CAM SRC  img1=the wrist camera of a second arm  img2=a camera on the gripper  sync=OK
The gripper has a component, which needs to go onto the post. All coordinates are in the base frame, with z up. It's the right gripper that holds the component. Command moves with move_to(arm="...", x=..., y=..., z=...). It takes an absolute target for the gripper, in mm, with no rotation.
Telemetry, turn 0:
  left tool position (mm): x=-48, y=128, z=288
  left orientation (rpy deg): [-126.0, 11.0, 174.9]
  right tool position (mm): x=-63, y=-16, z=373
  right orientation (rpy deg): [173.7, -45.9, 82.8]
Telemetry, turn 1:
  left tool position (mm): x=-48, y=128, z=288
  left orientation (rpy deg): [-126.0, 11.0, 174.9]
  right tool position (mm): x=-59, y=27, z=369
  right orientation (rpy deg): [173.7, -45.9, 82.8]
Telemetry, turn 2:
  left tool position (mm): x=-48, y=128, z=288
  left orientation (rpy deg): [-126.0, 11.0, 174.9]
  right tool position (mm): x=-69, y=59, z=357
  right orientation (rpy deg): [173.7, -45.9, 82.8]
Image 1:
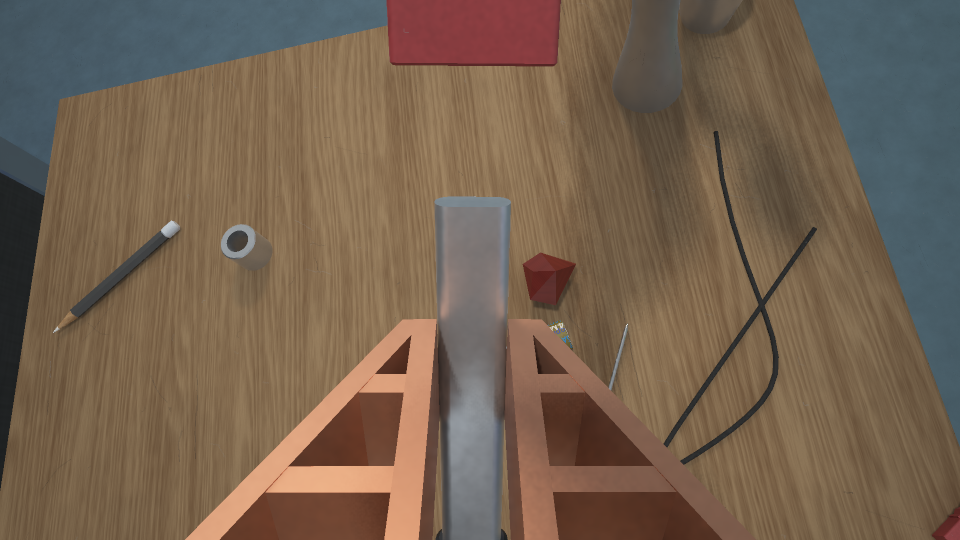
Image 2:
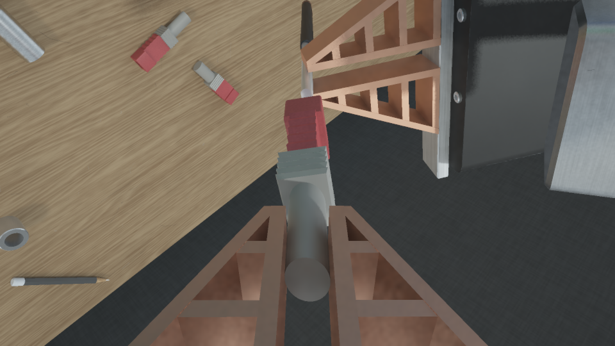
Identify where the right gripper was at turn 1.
x=-59, y=27, z=369

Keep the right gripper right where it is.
move_to(arm="right", x=-69, y=59, z=357)
